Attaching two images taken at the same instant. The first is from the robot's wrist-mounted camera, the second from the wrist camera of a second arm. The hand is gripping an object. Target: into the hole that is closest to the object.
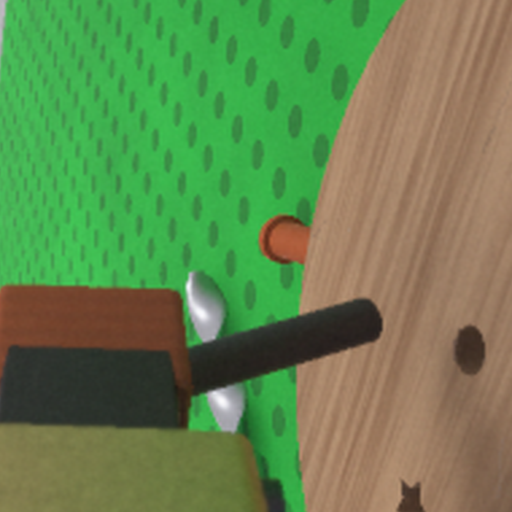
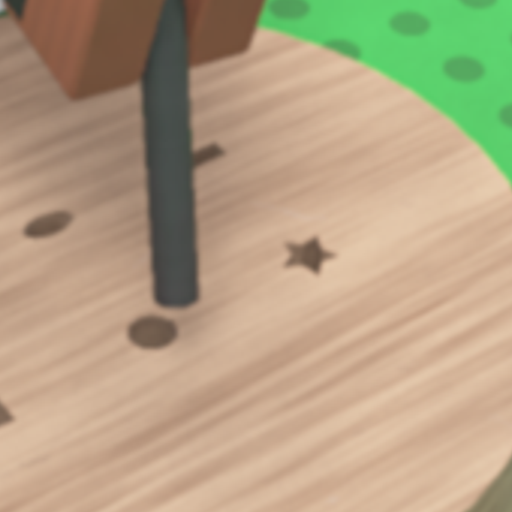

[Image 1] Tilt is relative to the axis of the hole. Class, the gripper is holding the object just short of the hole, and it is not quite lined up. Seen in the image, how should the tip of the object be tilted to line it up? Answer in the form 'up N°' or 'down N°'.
down 14°

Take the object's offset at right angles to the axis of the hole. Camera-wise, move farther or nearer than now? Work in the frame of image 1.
Nearer

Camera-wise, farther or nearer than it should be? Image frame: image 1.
Farther

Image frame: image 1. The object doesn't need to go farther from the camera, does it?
No, it doesn't.

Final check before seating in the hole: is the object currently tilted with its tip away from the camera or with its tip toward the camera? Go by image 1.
It is tilted with its tip 9° away from the camera.

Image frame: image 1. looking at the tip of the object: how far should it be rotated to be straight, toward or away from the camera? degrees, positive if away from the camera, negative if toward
-9°

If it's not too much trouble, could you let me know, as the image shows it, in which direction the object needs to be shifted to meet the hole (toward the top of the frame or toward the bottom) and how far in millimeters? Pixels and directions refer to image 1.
Toward the bottom of the frame, 3.6 mm

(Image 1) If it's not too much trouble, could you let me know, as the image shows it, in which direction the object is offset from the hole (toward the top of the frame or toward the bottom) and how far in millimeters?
Toward the top of the frame, 3.6 mm
